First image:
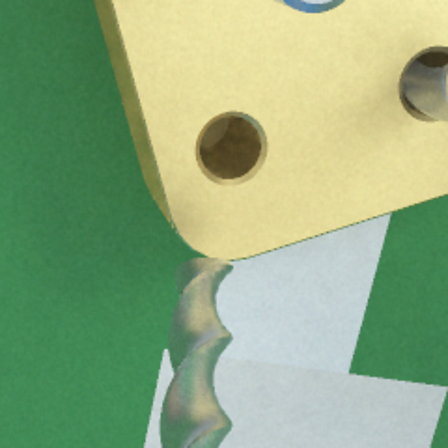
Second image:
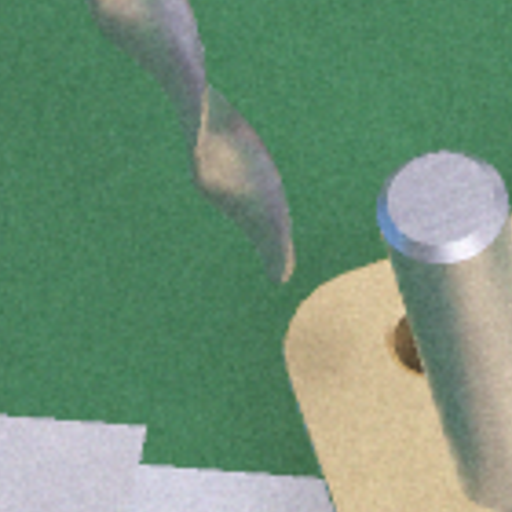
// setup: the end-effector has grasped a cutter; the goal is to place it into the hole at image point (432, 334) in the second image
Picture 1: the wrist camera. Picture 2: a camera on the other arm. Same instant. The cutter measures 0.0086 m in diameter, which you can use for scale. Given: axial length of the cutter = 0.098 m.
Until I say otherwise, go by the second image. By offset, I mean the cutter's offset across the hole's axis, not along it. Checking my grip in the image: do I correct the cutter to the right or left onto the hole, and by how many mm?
Right, 13.1 mm

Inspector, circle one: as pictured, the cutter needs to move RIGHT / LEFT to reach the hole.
Right

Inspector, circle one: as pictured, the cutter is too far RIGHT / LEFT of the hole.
Left

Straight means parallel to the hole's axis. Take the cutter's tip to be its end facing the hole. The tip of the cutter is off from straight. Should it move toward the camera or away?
away

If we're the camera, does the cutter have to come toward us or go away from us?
toward us

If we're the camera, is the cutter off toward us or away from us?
away from us

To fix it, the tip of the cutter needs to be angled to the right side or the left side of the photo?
It needs to be angled to the left side.

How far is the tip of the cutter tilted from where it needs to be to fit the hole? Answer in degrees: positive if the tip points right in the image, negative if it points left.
+6°

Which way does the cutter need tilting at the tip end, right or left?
Left
